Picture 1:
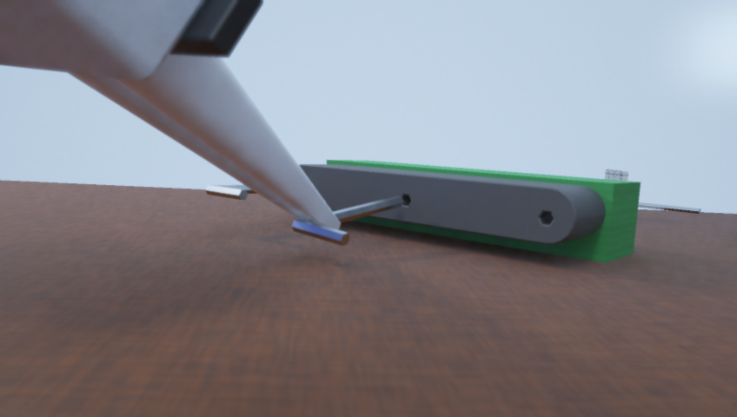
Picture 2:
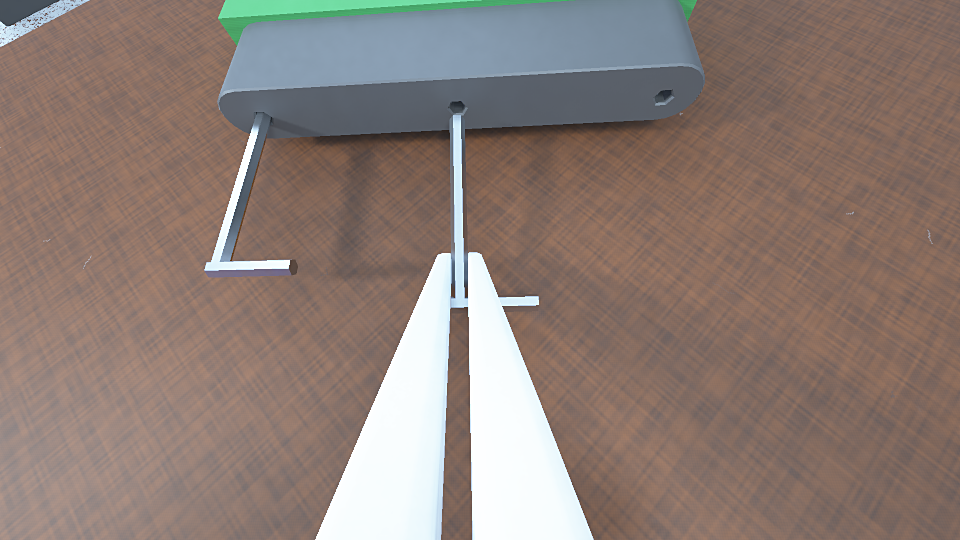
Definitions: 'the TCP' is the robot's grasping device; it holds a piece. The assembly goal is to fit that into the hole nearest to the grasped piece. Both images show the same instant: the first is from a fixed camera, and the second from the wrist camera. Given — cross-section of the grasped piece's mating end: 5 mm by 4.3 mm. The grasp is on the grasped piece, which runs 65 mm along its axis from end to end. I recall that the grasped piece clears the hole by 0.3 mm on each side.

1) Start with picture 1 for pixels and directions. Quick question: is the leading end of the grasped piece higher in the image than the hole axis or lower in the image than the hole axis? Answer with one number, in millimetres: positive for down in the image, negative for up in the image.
0
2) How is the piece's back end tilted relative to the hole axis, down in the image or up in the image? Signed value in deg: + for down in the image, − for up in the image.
+6
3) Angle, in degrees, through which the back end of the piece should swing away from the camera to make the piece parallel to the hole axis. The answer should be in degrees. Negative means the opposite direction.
0
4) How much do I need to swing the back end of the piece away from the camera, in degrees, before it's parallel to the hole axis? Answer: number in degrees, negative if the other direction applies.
0
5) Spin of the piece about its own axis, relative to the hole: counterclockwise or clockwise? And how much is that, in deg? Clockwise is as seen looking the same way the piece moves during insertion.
clockwise, 5°
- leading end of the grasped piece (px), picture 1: (399, 201)
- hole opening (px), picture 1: (405, 200)
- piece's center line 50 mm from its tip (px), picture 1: (323, 220)
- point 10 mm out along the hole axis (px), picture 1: (392, 201)
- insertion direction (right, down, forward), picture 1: [0.65, -0.05, 0.76]
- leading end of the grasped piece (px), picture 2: (457, 118)
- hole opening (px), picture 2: (457, 108)
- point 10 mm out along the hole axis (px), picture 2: (456, 131)
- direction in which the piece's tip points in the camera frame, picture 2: [-0.03, -0.96, 0.29]
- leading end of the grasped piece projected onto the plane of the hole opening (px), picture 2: (457, 108)
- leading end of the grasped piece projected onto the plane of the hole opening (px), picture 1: (405, 200)
